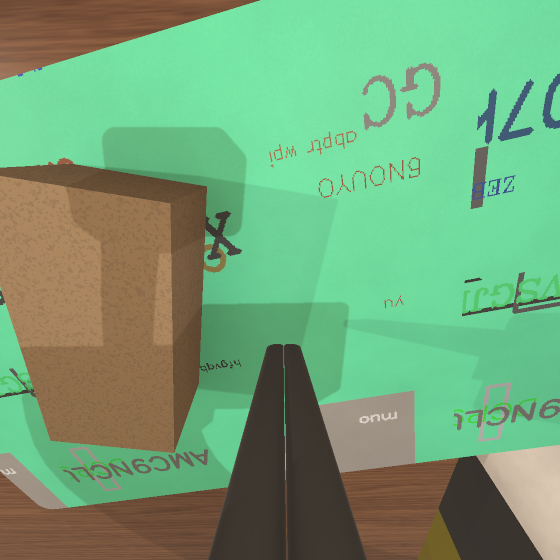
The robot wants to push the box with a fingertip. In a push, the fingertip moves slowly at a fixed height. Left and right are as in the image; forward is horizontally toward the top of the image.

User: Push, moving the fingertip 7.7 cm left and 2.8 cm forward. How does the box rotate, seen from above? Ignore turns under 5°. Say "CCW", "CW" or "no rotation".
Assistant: CCW
